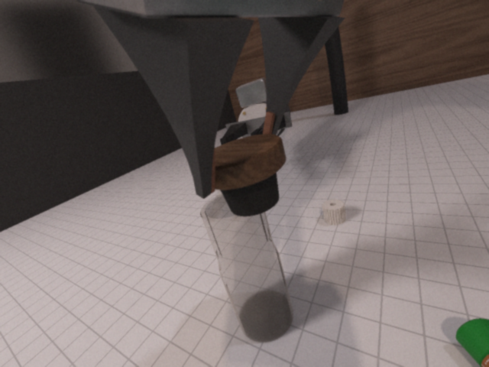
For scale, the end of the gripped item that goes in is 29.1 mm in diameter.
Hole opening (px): (230, 203)
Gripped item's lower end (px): (254, 201)
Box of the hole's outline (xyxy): [204, 190, 256, 218]
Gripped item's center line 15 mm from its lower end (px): (246, 175)
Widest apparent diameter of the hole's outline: 54 px
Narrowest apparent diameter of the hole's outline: 23 px
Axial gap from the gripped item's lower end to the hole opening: 1.7 mm
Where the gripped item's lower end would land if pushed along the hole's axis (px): (255, 204)
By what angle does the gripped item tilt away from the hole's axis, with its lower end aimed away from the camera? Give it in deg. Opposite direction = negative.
+2
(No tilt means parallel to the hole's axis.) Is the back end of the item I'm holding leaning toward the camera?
Yes.
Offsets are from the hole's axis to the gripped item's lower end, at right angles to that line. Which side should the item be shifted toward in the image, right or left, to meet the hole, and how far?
Left, 12.5 mm
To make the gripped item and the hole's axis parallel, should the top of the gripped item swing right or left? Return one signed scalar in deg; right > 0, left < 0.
+2
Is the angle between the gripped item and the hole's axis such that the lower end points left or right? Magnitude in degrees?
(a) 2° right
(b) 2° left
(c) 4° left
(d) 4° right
a
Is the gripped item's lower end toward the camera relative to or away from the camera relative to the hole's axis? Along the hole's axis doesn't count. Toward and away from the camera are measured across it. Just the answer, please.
Toward
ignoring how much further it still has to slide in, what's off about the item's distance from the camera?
it's too close
